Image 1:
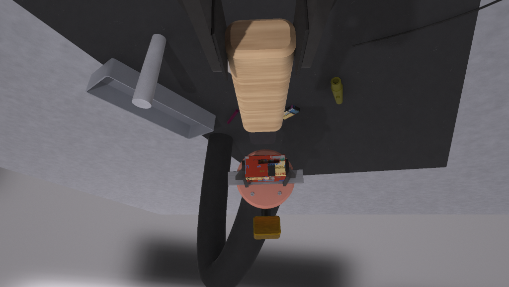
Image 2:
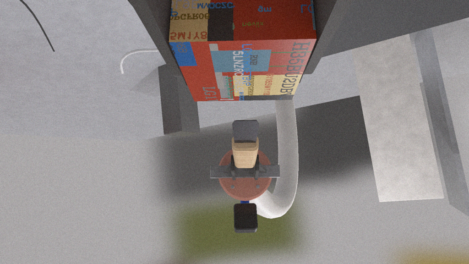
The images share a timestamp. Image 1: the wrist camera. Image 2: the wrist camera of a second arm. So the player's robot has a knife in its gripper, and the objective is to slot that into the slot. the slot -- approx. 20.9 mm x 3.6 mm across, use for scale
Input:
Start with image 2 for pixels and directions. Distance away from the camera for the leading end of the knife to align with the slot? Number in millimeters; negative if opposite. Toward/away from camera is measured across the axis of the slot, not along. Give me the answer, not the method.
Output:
-0.2
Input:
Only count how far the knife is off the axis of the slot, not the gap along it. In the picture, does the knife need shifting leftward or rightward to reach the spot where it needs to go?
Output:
It needs shifting leftward.
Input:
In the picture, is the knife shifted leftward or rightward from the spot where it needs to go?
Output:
It's shifted rightward.
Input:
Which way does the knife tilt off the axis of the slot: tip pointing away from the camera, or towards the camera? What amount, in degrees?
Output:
away, 0.3°
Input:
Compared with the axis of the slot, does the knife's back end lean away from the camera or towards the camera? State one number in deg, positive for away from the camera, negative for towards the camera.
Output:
-0.3
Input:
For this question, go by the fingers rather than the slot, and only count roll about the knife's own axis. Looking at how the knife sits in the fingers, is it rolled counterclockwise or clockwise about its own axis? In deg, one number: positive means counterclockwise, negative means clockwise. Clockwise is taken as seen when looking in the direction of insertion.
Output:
0.0
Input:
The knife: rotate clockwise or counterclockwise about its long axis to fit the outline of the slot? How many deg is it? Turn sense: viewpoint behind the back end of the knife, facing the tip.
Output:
0.0°
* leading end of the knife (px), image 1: (262, 143)
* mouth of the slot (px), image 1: (269, 161)
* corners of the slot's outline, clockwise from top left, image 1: (258, 159), (279, 158), (279, 162), (258, 163)
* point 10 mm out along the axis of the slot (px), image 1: (269, 159)
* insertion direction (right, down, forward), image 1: [0.03, 0.24, 0.97]
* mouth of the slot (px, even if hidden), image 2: (233, 69)
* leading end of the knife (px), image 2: (245, 120)
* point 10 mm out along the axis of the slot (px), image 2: (234, 79)
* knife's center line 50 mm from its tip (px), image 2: (245, 140)
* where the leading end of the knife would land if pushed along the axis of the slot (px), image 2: (246, 68)
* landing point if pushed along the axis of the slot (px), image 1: (263, 160)
